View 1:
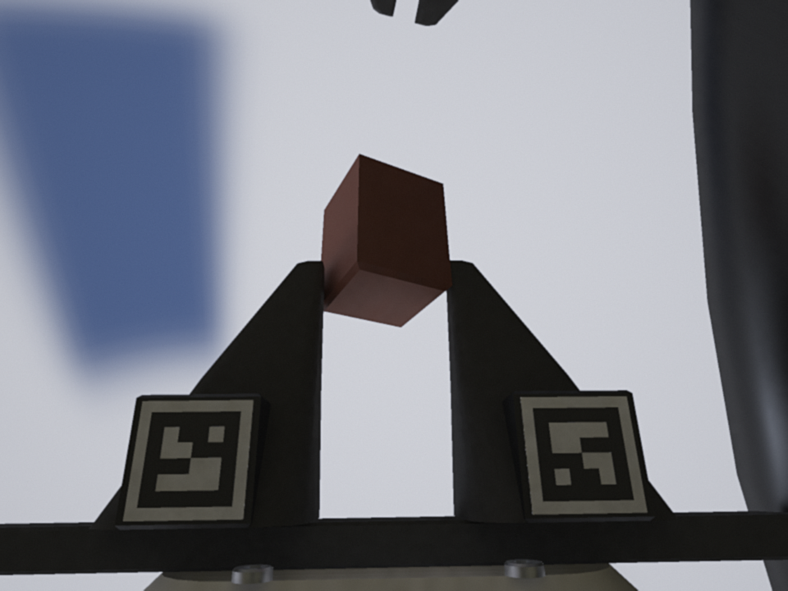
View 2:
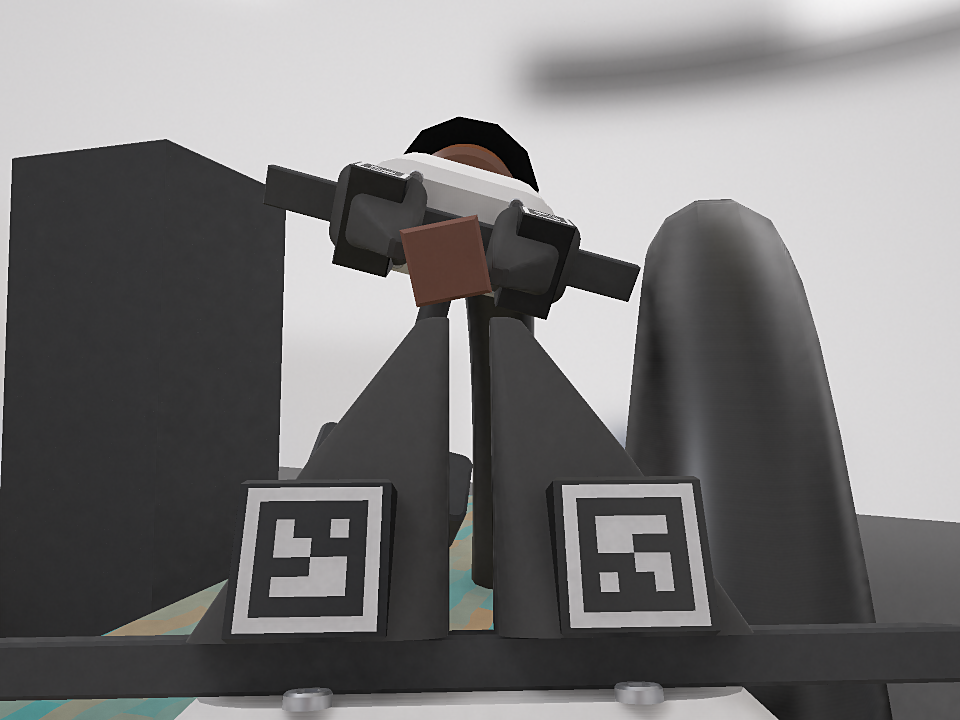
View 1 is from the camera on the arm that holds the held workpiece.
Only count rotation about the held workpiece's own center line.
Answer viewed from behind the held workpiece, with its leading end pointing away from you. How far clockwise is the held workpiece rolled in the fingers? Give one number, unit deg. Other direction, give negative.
26
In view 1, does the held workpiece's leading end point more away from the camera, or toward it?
away
